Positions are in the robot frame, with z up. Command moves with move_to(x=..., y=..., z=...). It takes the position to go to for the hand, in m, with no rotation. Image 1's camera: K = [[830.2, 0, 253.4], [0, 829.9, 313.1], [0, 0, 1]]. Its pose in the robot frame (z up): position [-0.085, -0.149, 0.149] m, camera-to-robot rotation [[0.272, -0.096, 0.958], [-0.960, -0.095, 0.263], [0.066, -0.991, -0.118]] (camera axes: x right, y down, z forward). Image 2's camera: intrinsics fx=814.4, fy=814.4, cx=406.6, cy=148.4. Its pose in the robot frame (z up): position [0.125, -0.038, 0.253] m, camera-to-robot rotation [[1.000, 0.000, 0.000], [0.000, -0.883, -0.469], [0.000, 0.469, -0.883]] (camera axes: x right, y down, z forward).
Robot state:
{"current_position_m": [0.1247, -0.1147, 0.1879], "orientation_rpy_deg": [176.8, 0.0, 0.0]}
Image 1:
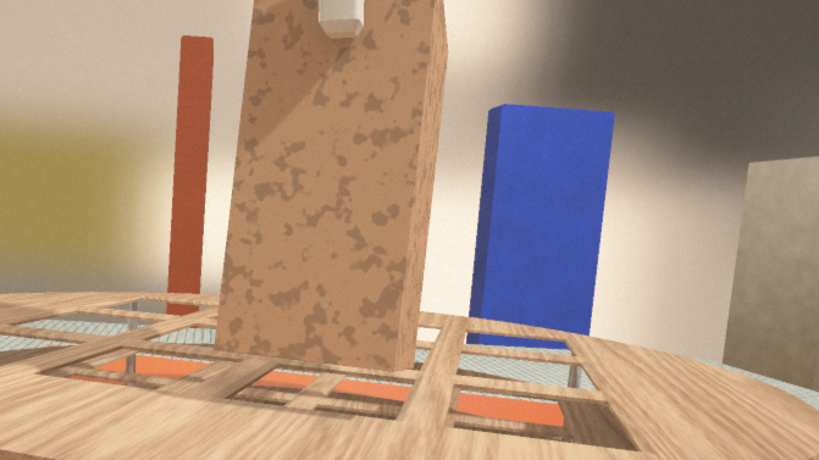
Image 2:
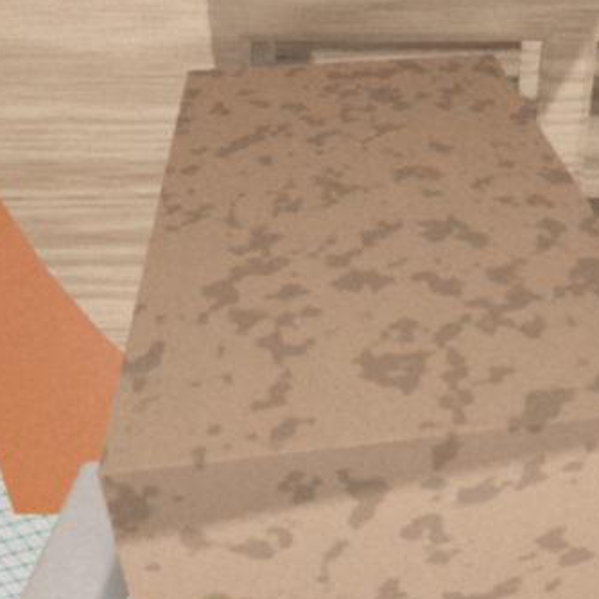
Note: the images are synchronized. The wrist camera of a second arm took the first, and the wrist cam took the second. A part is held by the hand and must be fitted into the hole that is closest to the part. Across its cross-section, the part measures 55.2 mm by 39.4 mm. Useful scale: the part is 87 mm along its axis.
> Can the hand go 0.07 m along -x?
move_to(x=0.0547, y=-0.1147, z=0.1879)
